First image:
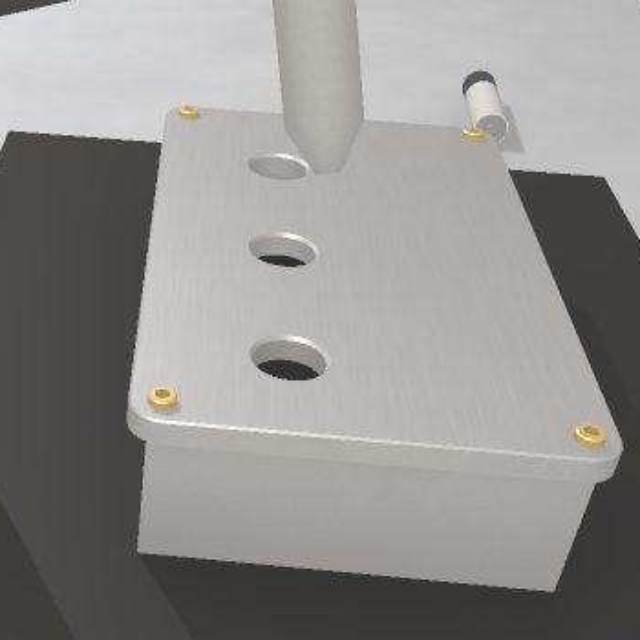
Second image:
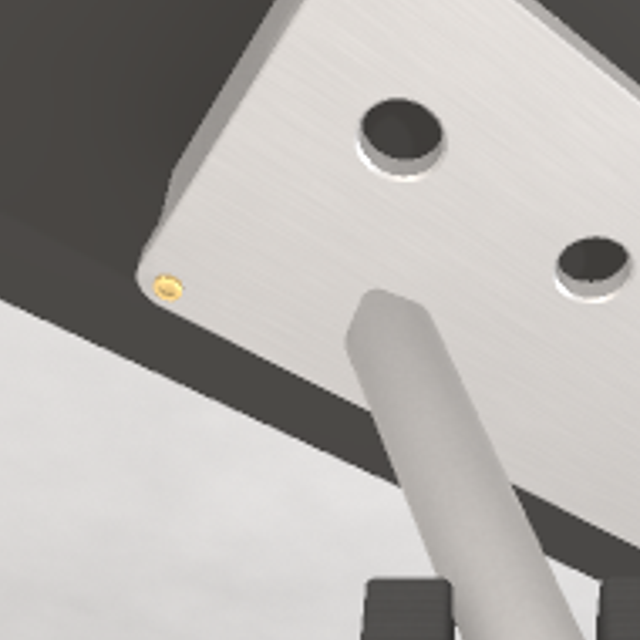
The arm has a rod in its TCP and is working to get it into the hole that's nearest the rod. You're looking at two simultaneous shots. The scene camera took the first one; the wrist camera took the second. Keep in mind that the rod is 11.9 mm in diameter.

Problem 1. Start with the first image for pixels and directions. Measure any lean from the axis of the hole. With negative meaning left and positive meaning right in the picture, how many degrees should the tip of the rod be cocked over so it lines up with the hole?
-14.2°
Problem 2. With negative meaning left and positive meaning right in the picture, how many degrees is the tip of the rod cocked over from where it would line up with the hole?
14.2°
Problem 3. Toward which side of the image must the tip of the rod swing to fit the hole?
Left
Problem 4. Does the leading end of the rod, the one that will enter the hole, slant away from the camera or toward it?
toward
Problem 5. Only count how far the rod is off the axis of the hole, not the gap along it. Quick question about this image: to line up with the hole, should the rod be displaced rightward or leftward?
It should be displaced leftward.
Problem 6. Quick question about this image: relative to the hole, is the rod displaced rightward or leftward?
It's displaced rightward.
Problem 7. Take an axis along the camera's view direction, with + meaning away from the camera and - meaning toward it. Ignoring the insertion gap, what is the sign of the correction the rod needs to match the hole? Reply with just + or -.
+
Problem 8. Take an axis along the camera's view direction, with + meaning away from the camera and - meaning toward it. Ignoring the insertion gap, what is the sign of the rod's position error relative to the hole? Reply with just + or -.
-
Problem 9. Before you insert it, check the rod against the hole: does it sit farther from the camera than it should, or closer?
Closer
